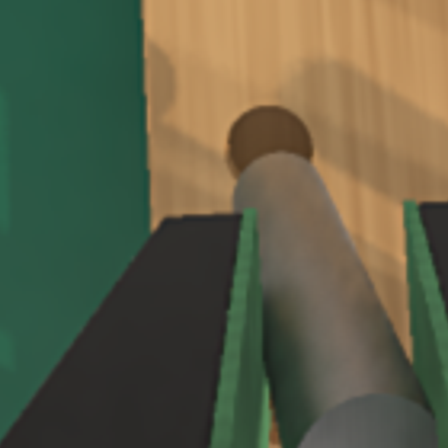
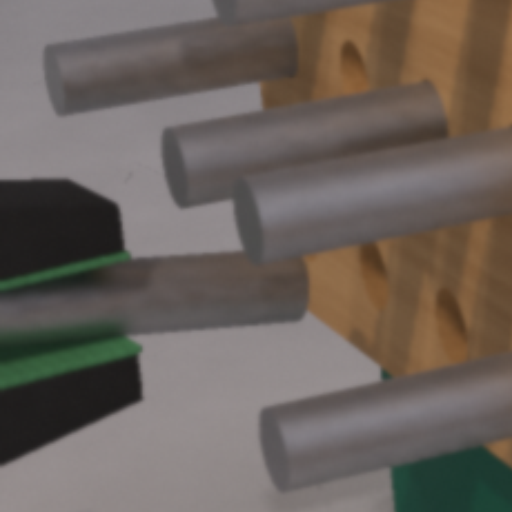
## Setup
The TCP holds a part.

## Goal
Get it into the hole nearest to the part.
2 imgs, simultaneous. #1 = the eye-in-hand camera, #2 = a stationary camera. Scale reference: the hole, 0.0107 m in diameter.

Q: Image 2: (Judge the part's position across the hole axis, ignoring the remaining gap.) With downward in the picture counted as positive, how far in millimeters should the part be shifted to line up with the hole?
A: +0.8 mm

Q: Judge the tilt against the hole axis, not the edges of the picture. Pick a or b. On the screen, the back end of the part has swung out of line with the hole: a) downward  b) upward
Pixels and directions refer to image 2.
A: b

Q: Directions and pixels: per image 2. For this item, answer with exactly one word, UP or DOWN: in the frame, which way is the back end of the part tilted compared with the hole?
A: UP

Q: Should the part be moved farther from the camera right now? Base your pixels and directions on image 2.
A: Yes

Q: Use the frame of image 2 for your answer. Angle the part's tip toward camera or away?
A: toward

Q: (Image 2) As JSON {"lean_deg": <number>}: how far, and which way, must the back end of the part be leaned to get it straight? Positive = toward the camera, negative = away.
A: {"lean_deg": -8}
